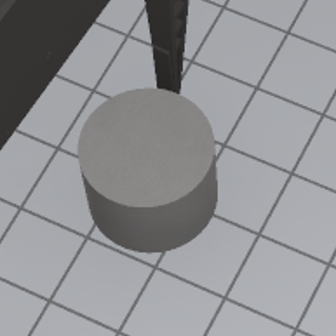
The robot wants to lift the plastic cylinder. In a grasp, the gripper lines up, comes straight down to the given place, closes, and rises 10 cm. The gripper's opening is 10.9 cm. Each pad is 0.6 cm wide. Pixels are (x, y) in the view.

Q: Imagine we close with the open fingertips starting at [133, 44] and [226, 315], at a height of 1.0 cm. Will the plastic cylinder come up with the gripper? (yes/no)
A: yes
